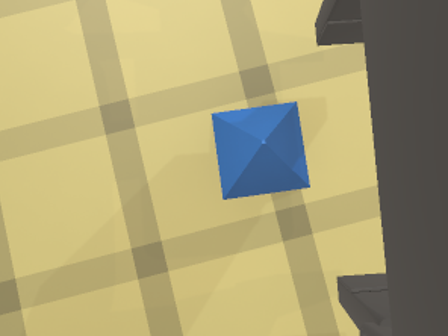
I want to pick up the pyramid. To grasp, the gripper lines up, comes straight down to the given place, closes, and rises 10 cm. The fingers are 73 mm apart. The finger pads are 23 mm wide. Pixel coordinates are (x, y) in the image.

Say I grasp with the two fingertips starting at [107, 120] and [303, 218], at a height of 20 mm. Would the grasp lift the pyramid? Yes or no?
No
